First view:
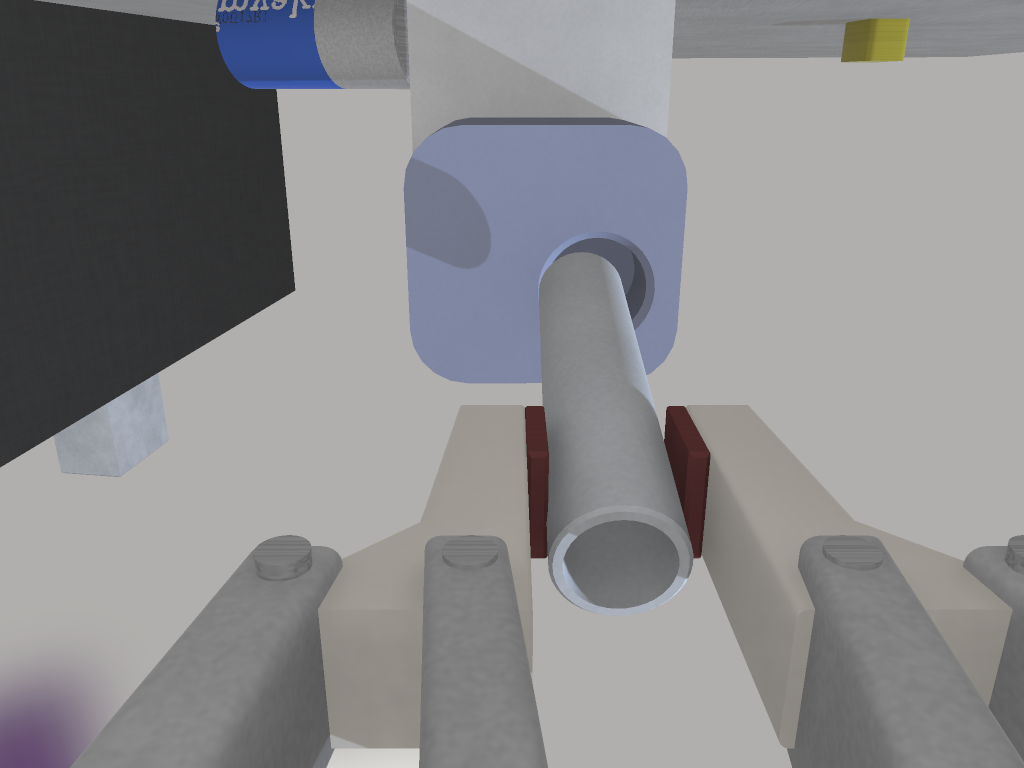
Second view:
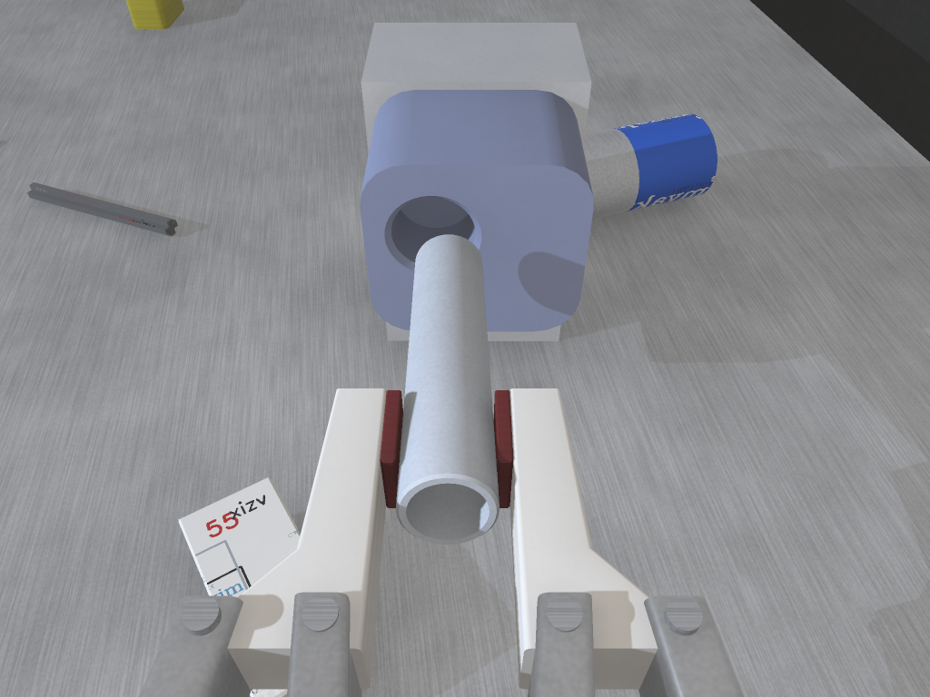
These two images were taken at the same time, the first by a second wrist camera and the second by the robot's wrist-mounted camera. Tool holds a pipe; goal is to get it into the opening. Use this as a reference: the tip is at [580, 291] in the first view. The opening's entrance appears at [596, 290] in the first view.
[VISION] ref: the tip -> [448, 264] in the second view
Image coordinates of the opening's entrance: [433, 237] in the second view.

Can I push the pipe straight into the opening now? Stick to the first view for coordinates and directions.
Not yet. Swing the pipe's rear end 9 degrees toward the top of the picture, pivoting on its tip. Move the pipe 3.9 mm right and 1.7 mm toward the bottom of the picture. Then guide it straight in.
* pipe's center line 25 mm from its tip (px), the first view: [589, 352]
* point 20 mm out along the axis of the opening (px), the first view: [607, 317]
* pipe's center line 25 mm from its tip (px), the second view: [448, 325]
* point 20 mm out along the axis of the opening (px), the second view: [430, 292]
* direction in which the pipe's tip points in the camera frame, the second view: [-0.02, -0.59, 0.81]
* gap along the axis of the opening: 8.3 mm
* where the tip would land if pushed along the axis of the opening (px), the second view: [449, 242]
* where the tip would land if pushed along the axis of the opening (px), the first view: [577, 281]
